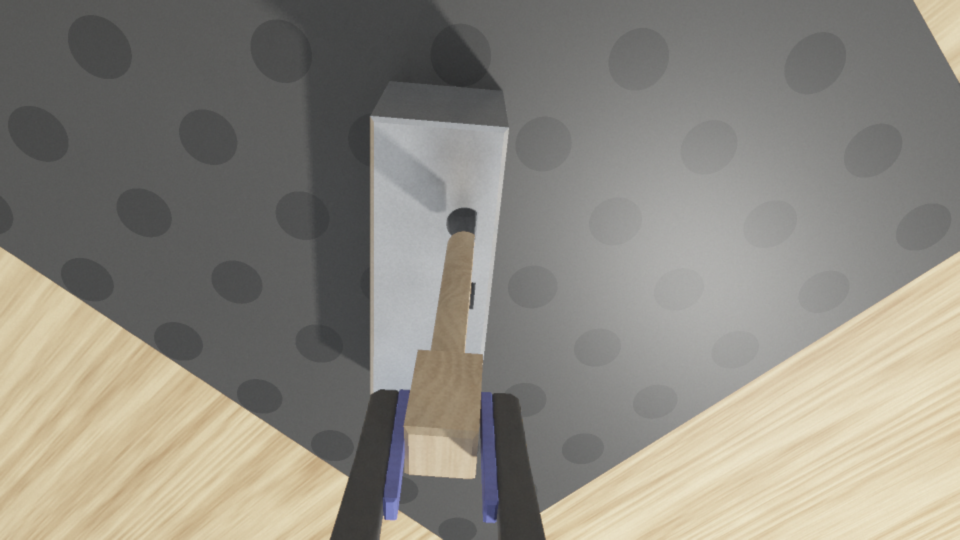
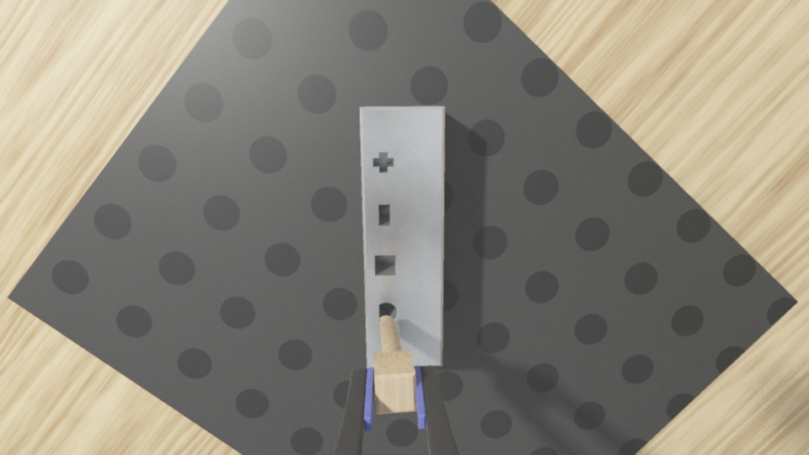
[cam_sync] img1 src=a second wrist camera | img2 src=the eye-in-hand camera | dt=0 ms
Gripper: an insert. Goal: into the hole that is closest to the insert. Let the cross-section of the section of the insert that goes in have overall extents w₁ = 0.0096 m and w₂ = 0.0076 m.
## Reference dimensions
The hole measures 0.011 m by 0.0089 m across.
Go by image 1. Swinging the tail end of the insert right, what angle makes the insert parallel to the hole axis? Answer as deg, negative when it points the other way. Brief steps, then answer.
Leading end at (464, 246)
50 mm back along its center line: (449, 375)
If it were straight, that would be at (460, 356)
The difference has a component of 10.2 px left
At about 4.78 px/mm, that's 10.2 / 4.78 = 2.1 mm
Its tail end leans asin(2.1 / 50) = 2° that way, so its leading end points right
Answer: 2
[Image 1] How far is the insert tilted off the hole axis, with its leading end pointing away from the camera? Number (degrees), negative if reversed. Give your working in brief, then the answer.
If it were straight, the insert would be seen about 27° from end-on
It's seen about 33° from end-on
Its tail end leans 33 - 27 = 6° away from the camera, so its leading end points toward the camera
Answer: -6
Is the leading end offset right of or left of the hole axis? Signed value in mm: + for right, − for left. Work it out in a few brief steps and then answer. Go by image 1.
Leading end at (464, 246), hole at (464, 224)
Gap along the axis ≈ 14.2 mm
Pushed straight in, it lands at (465, 224)
Its miss has a component of 0.7 px right
Scale that way ≈ 3.35 px/mm
Offset = 0.7 / 3.35 = 0.2 mm
Answer: 0.2
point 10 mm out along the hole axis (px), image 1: (463, 239)
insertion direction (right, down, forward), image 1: [-0.01, -0.49, 0.87]
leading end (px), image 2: (386, 325)
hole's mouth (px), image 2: (386, 313)
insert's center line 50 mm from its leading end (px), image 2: (392, 369)
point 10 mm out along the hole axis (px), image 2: (386, 321)
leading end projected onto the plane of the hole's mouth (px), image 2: (385, 313)
